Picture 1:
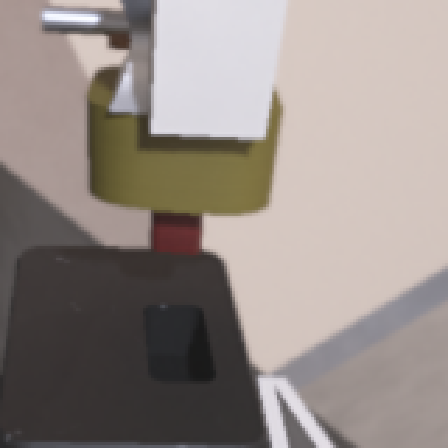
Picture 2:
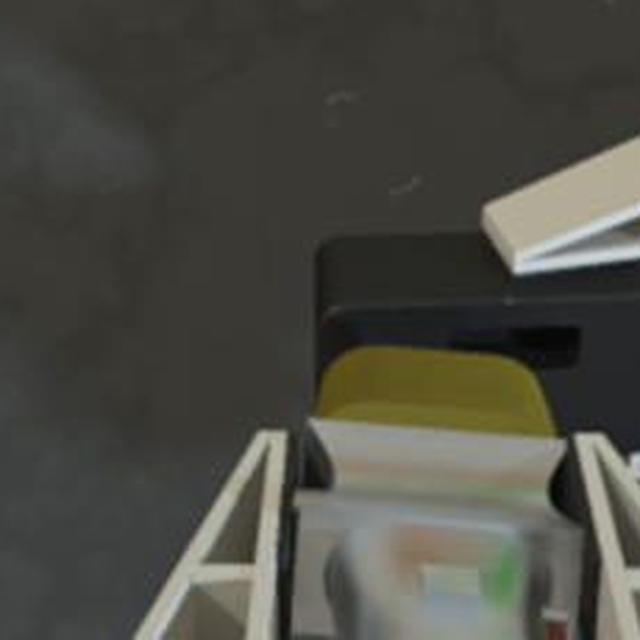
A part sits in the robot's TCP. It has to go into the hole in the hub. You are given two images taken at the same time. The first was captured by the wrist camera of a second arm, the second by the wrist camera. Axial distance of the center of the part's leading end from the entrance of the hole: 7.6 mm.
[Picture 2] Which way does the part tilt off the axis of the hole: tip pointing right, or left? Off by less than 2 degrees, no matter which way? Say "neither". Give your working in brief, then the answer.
Tip at (426, 388)
30 mm back along its center line: (437, 578)
If it were straight, that would be at (461, 585)
The difference has a component of 21.0 px left
At about 9.72 px/mm, that's 21.0 / 9.72 = 2.2 mm
Its back end leans asin(2.2 / 30) = 4° that way, so its tip points right
=> right

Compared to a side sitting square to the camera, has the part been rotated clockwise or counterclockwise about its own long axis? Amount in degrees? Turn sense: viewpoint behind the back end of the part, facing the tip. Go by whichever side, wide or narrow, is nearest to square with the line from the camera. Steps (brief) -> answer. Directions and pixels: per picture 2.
Across its tip, its midline runs from (363, 383) to (489, 394)
Square to the camera, that would run from (363, 391) to (489, 385)
So it's rolled about 9° clockwise
=> clockwise, 9 degrees

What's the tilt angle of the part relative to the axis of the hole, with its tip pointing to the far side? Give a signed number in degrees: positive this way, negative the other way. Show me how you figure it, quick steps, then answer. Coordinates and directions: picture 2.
Tip at (426, 388)
30 mm back along its center line: (437, 578)
If it were straight, that would be at (461, 585)
The difference has a component of 11.5 px to the near side
At about 7.29 px/mm, that's 11.5 / 7.29 = 1.6 mm
Its back end leans asin(1.6 / 30) = 3° that way, so its tip points to the far side
=> 3

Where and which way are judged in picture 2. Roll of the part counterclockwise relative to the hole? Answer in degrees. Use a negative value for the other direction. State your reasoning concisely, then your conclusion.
Across its tip, its midline runs from (363, 383) to (489, 394)
Matched to the hole, that would run from (362, 387) to (489, 390)
So it's rolled about 4° clockwise
=> -4

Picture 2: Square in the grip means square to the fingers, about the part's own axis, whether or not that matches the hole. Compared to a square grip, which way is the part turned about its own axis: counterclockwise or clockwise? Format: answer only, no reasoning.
clockwise

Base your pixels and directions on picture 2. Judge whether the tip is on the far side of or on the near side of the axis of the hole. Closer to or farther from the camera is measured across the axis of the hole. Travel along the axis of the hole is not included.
near side
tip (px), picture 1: (175, 231)
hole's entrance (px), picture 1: (177, 341)
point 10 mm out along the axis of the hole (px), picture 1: (180, 256)
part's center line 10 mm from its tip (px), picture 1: (180, 149)
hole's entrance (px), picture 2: (514, 349)
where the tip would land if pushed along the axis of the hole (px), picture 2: (419, 349)
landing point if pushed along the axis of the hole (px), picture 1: (173, 290)
